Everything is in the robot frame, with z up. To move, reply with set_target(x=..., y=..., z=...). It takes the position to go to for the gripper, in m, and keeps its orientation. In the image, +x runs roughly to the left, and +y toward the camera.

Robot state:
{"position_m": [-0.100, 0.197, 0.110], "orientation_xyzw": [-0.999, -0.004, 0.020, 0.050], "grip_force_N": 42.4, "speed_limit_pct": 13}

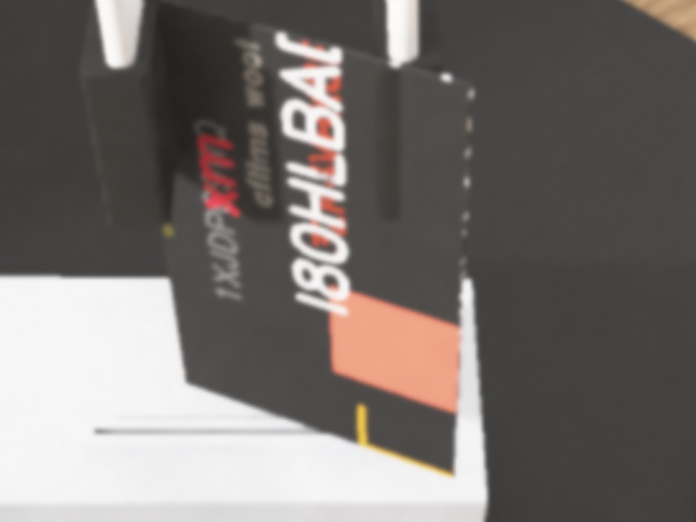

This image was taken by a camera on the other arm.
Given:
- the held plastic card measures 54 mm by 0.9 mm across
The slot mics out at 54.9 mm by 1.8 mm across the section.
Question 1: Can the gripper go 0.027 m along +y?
set_target(x=-0.100, y=0.224, z=0.110)
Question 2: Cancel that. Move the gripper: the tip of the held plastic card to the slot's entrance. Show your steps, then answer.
Now at [-0.100, 0.197, 0.110]
Move by [0.014, -0.006, -0.010]
x: -0.100 + 0.014 = -0.086
y: 0.197 - 0.006 = 0.191
z: 0.110 - 0.010 = 0.100
=> set_target(x=-0.086, y=0.191, z=0.100)
